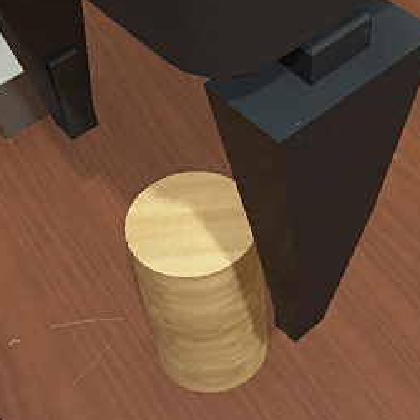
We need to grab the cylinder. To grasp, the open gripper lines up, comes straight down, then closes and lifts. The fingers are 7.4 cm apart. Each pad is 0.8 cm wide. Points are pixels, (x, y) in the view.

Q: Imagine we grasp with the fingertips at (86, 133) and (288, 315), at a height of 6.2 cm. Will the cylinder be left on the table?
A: Yes.
